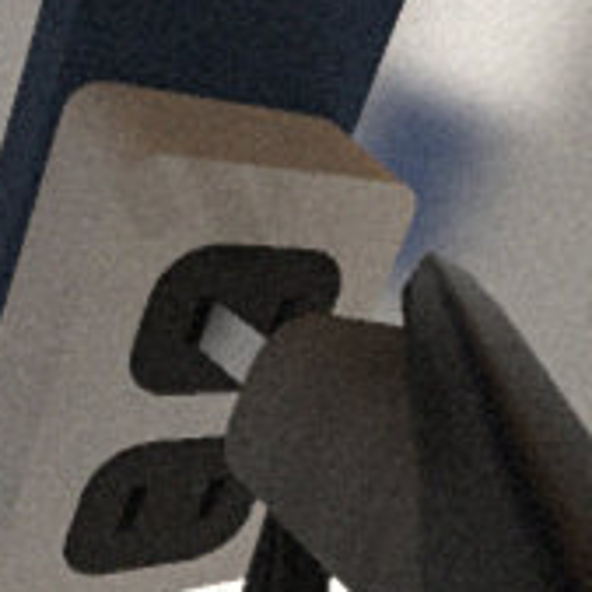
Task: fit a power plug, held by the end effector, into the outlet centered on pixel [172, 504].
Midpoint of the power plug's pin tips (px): x=250, y=328
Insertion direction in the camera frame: [-0.52, -0.42, 0.74]
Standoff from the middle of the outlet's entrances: 4 mm
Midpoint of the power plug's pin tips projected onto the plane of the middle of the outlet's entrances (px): x=238, y=312
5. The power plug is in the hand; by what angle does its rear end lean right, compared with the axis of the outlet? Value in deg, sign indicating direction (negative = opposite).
+9.4
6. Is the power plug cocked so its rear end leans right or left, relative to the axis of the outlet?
Right
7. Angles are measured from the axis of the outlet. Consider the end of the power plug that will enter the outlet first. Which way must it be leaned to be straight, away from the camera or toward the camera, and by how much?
Toward the camera, 5.2°
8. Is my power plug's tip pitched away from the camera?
Yes.
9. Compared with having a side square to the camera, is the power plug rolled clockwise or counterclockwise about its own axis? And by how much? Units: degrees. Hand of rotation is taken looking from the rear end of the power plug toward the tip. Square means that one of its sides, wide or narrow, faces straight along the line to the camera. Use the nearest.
Counterclockwise, 22.9 deg
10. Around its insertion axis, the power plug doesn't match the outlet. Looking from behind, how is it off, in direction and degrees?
Clockwise by 8.7°
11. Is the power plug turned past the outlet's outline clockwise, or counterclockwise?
clockwise
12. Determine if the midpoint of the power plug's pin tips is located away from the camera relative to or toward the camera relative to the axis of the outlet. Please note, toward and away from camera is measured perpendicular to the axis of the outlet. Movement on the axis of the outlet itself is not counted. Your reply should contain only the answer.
Toward
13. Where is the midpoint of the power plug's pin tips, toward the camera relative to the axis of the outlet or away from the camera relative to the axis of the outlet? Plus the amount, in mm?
Toward, 25 mm
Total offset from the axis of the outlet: 33 mm
